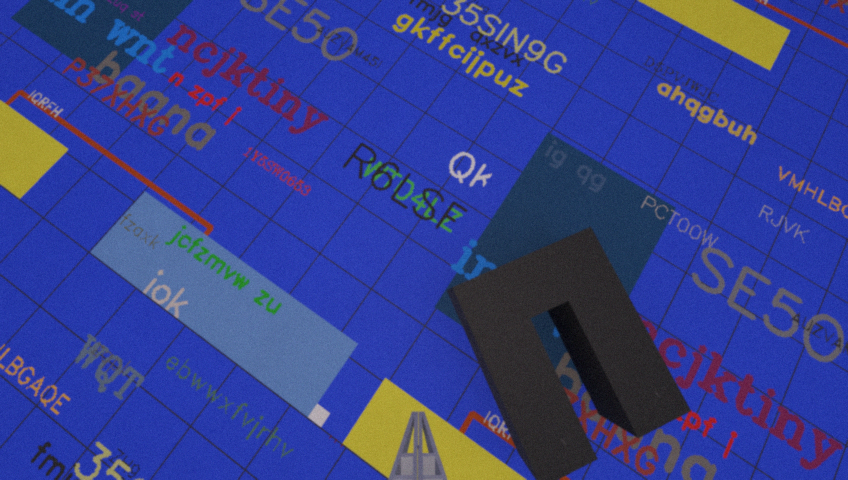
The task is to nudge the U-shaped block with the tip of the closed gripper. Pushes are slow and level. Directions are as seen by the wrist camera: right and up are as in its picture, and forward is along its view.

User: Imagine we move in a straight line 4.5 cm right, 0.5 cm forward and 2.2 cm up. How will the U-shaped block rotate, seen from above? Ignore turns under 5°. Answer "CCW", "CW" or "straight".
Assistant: straight
